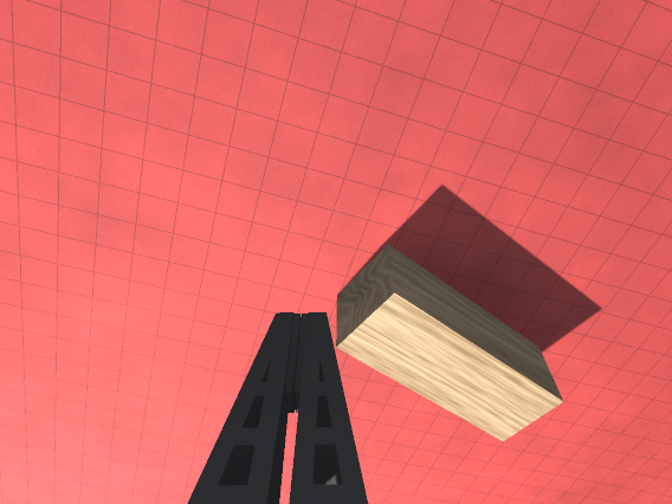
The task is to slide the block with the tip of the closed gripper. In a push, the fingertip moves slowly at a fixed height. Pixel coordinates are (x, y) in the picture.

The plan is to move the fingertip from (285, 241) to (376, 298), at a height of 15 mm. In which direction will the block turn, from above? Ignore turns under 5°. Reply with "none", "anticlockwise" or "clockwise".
none

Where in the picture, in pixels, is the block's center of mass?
(448, 347)
